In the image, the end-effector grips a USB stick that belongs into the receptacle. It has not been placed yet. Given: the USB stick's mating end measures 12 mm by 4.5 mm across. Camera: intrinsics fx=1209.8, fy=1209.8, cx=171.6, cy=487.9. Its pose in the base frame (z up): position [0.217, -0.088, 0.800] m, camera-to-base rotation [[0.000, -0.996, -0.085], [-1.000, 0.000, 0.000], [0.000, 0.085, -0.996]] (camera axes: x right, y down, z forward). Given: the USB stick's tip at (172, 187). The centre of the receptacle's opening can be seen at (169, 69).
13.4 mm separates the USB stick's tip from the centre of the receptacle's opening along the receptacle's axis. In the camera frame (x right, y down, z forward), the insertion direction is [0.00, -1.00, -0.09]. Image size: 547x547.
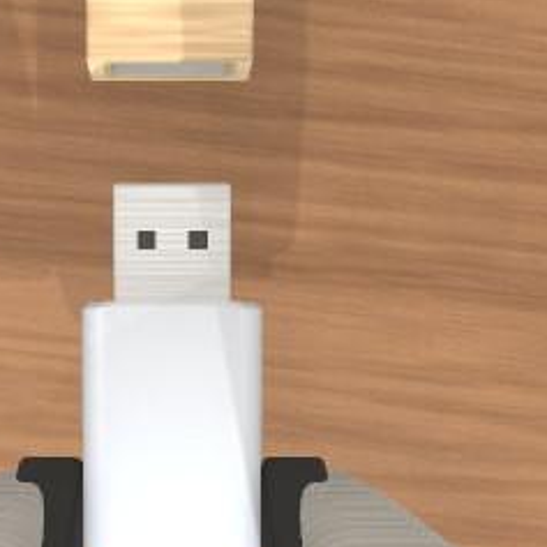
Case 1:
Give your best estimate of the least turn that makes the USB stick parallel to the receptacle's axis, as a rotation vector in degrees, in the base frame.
[0, 0, 0]

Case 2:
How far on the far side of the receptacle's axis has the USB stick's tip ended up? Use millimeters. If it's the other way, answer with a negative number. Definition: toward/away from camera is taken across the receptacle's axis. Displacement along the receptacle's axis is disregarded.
-5.8

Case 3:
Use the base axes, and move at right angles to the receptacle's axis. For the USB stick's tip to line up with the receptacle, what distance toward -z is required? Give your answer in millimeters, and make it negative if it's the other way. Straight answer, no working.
5.8

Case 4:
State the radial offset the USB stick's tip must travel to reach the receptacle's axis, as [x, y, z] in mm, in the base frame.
[0.0, 0.2, -5.8]

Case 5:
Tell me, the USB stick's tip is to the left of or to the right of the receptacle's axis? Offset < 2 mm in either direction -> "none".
none

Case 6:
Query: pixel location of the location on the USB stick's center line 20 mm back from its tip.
(172, 380)

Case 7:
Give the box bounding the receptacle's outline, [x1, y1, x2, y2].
[110, 63, 228, 75]

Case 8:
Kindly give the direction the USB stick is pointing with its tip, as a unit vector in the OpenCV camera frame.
[0.00, -1.00, -0.09]

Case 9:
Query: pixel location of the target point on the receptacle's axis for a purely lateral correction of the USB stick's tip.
(169, 195)

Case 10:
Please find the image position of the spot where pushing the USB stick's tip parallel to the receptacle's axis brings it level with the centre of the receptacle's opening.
(172, 54)
